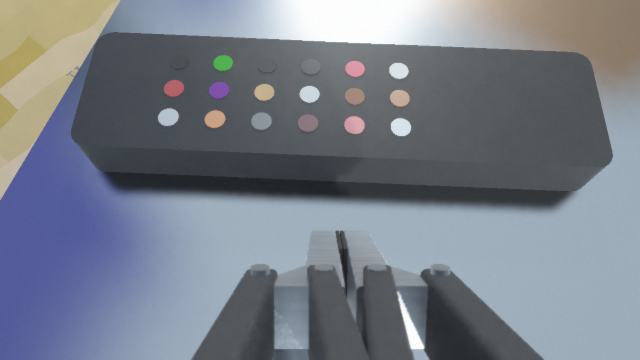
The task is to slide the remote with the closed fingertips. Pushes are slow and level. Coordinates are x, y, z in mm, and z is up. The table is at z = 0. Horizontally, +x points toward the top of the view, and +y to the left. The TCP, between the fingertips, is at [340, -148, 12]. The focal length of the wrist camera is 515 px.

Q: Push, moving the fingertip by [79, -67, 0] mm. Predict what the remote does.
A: It slides, and turns counterclockwise by about 30° (seen from above).

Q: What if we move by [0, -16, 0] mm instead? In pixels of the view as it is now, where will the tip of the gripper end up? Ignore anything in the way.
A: [390, 254]

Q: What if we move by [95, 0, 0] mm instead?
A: [335, 25]

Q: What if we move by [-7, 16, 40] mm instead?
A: [283, 231]
